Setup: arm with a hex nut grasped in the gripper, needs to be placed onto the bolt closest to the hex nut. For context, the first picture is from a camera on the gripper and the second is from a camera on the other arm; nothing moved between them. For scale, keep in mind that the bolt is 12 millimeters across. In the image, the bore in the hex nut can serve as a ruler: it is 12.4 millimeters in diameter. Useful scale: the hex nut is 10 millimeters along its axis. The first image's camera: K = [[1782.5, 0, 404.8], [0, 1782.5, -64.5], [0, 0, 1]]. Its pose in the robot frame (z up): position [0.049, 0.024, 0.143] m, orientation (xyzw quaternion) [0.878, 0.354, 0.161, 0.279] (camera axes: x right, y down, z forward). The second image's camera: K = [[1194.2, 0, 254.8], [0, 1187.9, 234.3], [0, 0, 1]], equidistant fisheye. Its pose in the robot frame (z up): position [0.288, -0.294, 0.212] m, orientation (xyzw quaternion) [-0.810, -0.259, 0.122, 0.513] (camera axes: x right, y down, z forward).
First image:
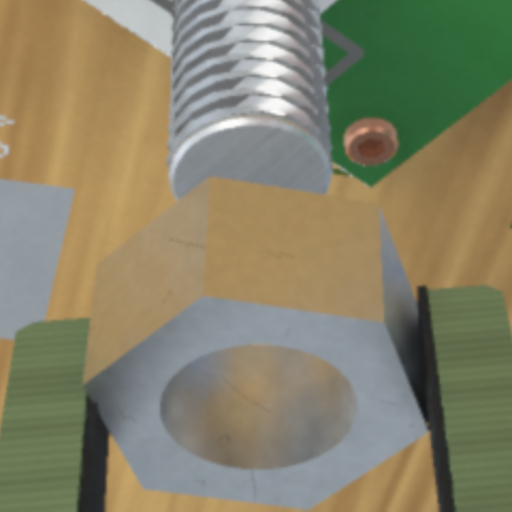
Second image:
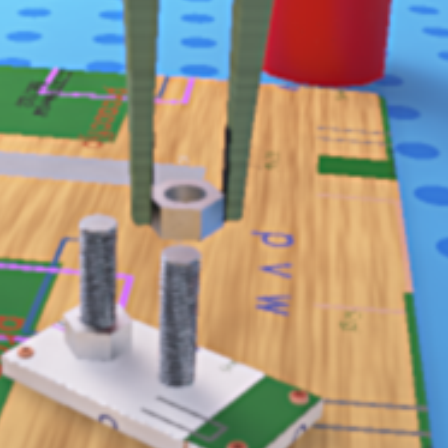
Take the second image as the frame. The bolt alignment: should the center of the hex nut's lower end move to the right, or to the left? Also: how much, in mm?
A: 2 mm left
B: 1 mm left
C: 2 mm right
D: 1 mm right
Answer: B
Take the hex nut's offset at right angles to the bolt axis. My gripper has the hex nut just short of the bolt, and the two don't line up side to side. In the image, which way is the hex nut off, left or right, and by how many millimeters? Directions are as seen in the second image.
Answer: Right, 1 mm
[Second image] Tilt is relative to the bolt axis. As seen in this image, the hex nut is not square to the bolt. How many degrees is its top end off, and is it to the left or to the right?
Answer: 2 degrees, to the left
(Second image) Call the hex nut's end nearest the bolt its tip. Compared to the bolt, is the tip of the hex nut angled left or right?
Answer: Right.
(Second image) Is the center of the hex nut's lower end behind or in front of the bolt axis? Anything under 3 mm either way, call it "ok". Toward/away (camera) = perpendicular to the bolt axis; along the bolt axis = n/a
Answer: ok
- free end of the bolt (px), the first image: [250, 180]
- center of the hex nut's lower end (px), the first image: [261, 285]
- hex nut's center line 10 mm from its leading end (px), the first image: [259, 406]
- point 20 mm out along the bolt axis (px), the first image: [255, 409]
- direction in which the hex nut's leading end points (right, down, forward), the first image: [-0.05, -0.61, 0.79]
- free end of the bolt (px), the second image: [181, 253]
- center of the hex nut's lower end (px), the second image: [185, 225]
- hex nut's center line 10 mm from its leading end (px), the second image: [185, 194]
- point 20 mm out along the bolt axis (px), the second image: [184, 191]
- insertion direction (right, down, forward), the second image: [-0.07, 0.89, 0.44]
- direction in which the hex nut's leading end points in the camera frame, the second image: [-0.03, 0.89, 0.46]
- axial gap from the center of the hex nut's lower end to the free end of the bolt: 9 mm
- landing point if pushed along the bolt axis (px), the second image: [183, 254]
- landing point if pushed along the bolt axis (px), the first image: [258, 186]
